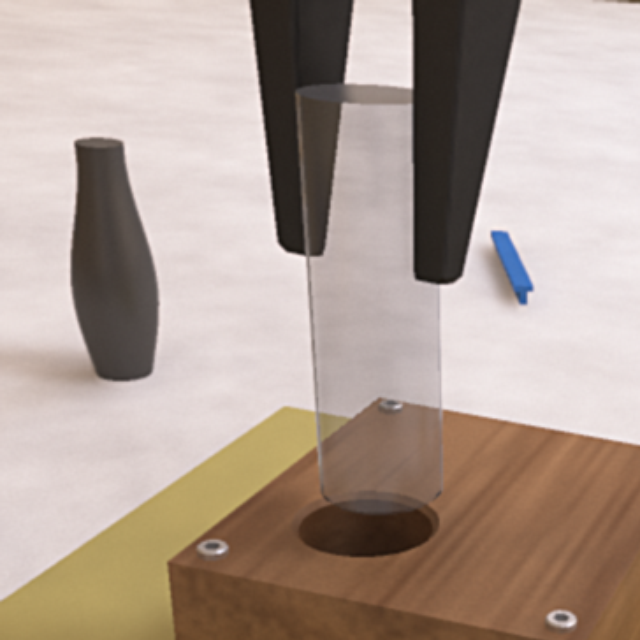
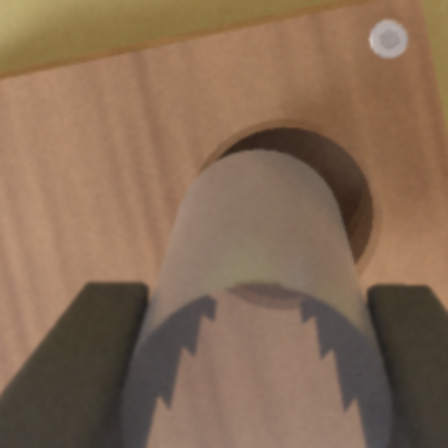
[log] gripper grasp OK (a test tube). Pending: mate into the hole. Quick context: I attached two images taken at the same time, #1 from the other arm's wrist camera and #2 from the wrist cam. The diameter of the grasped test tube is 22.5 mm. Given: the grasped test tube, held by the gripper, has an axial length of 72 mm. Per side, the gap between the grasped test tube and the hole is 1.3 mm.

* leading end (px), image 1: (382,491)
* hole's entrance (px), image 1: (366,522)
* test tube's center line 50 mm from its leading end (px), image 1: (372,226)
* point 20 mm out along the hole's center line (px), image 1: (364,426)
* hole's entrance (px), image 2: (285,215)
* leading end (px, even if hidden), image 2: (259,230)
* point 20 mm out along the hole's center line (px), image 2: (283,246)
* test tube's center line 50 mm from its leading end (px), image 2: (257,338)
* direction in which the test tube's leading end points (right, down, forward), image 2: [-0.03, -0.16, 0.99]
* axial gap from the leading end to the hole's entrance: 7.3 mm
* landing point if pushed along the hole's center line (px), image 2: (261,219)
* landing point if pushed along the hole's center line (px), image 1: (383,526)

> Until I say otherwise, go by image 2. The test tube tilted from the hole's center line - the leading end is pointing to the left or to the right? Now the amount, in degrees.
left, 2°

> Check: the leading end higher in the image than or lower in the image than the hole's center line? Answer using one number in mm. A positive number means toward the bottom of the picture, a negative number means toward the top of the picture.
0.6

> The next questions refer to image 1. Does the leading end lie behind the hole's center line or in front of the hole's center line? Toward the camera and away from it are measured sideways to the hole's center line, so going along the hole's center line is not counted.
in front

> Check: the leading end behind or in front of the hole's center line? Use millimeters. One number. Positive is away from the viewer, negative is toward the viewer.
-1.7
